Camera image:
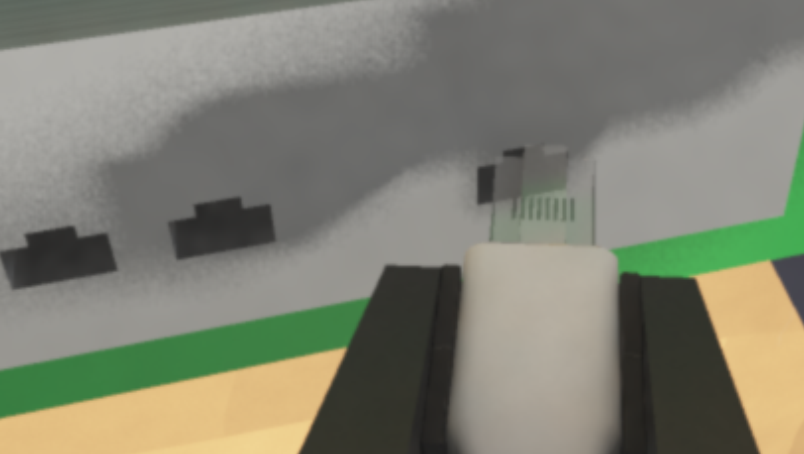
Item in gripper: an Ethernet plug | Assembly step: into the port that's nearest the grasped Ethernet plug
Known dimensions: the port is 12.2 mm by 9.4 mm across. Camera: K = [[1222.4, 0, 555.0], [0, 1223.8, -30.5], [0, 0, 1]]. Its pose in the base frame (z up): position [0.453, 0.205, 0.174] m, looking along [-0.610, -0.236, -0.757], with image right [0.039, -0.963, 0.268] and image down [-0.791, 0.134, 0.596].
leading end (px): (544, 176)
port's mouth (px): (522, 178)
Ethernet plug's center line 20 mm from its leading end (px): (539, 315)
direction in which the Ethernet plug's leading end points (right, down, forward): [0.02, -0.61, 0.79]
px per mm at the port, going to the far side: 5.1
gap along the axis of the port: 9.4 mm
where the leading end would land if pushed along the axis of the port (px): (525, 122)
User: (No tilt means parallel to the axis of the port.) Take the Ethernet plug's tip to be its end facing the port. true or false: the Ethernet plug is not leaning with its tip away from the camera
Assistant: false
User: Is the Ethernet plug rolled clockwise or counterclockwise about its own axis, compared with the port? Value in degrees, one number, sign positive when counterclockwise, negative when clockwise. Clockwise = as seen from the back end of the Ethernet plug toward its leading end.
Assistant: 0.4
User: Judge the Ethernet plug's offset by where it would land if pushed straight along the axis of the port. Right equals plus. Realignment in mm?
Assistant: -2.7 mm
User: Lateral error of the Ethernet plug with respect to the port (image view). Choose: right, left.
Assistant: Right
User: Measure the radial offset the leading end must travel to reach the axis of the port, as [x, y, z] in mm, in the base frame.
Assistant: [-10.3, 0.1, 0.0]
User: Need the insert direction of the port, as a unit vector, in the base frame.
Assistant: [0.00, 0.00, -1.00]
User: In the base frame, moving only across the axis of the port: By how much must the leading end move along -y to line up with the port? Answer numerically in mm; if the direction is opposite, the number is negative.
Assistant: -0.1
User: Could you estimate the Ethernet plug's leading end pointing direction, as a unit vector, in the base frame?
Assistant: [0.01, -0.29, -0.96]
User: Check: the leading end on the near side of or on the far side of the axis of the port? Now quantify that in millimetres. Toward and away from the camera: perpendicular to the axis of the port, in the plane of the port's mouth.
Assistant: near side, 9.9 mm
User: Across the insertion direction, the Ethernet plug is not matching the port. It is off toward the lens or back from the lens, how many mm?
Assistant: Toward the lens, 9.9 mm.
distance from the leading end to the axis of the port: 10.3 mm
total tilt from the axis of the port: 17.0°
